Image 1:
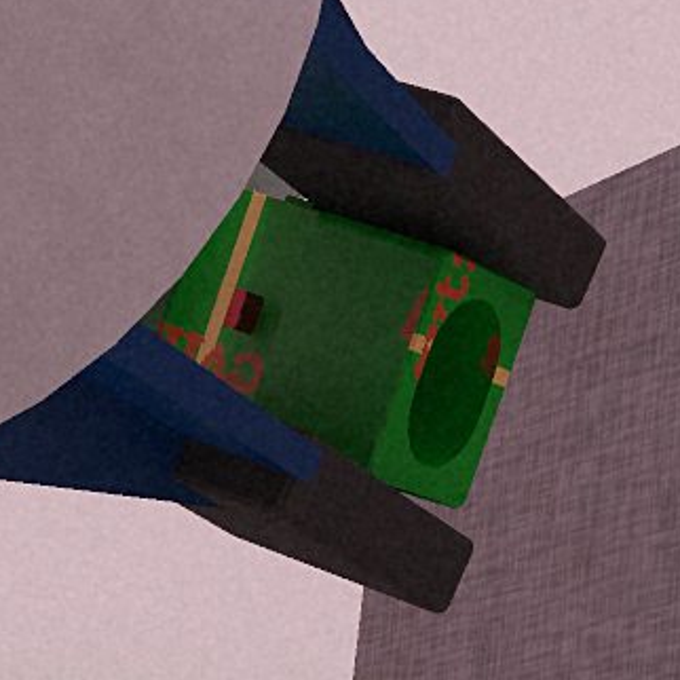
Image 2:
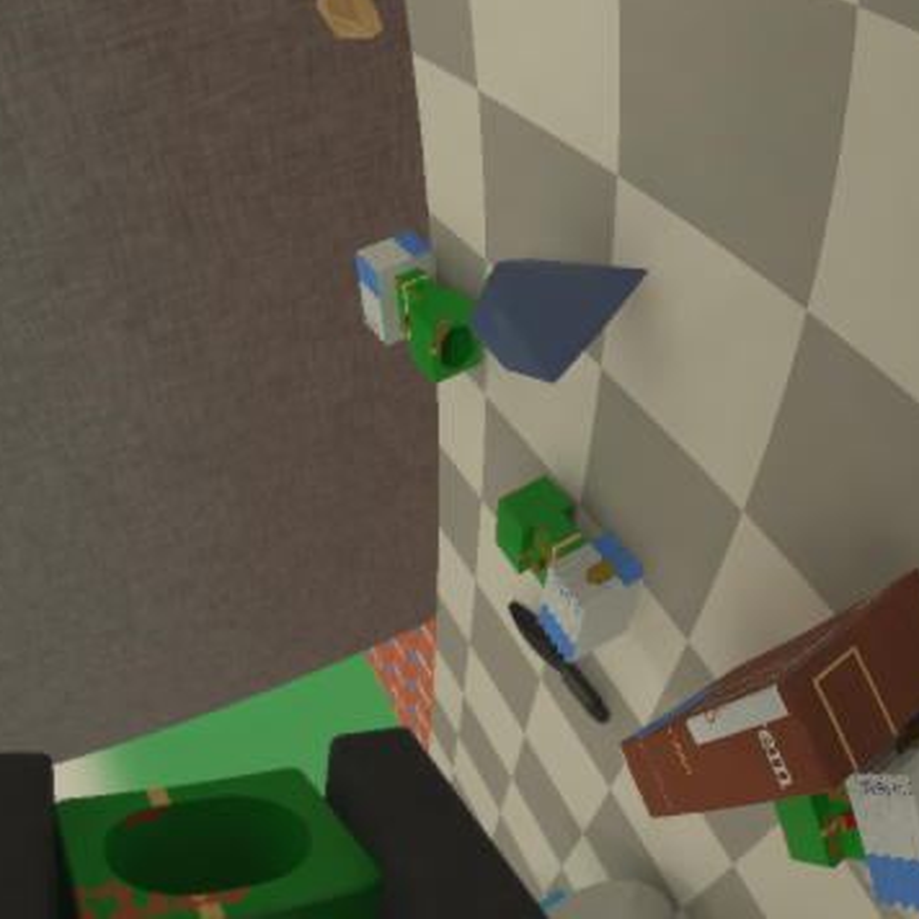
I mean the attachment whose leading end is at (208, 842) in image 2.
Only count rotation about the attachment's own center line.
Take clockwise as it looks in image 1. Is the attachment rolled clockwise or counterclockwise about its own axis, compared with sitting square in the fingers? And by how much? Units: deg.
counterclockwise, 9°
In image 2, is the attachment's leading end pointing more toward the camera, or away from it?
toward
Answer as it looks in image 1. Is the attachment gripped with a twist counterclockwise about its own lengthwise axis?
yes
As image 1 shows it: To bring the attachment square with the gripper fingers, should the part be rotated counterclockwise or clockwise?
clockwise
